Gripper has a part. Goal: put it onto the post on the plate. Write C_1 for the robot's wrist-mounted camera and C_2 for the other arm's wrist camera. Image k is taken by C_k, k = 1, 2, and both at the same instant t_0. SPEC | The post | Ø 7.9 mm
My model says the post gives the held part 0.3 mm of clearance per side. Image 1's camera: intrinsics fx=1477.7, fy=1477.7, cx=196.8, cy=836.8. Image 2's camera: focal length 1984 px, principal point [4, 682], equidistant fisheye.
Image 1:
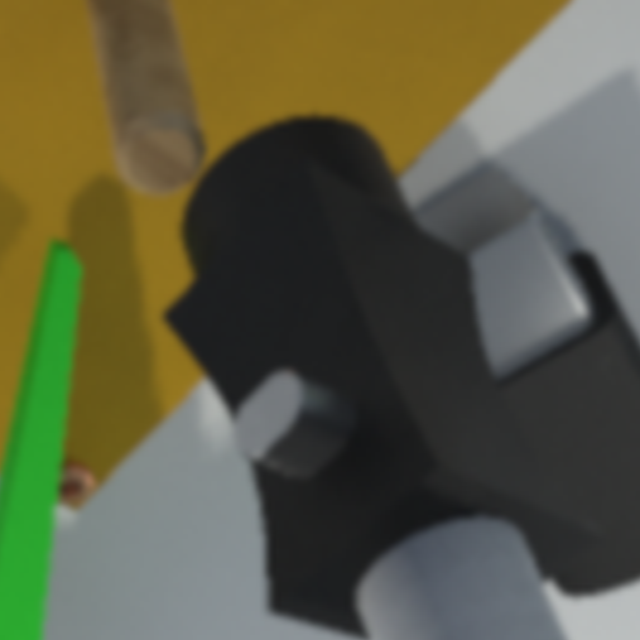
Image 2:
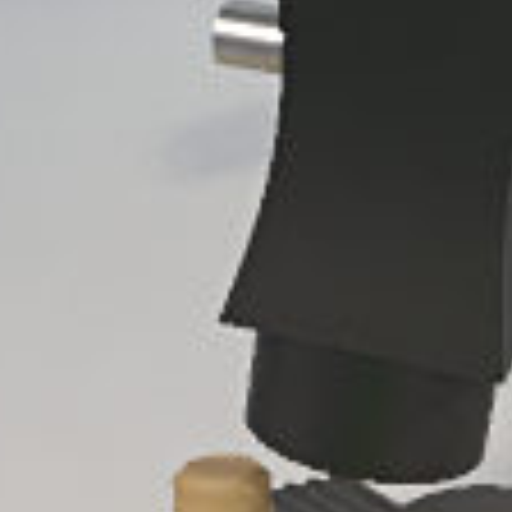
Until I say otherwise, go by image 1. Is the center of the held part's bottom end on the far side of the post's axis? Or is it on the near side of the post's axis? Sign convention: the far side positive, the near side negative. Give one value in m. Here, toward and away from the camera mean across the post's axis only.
0.007

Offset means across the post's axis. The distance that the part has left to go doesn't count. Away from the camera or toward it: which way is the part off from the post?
away

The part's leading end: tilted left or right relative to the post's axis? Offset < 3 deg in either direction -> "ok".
left

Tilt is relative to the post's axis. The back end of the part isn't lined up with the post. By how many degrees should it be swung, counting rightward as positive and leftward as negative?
-6°

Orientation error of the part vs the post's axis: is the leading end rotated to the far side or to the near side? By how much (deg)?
8 deg to the near side

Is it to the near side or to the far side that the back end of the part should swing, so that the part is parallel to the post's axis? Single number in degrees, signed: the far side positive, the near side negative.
-8
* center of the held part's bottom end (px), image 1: [284, 207]
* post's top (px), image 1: [162, 160]
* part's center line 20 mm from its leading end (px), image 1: [356, 378]
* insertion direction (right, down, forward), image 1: [-0.14, -0.84, 0.52]
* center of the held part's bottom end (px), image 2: [364, 436]
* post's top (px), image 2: [221, 466]
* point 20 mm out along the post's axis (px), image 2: [206, 217]
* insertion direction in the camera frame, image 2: [0.09, 0.90, 0.43]
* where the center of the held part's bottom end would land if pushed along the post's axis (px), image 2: [364, 458]
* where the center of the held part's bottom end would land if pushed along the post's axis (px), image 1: [281, 195]
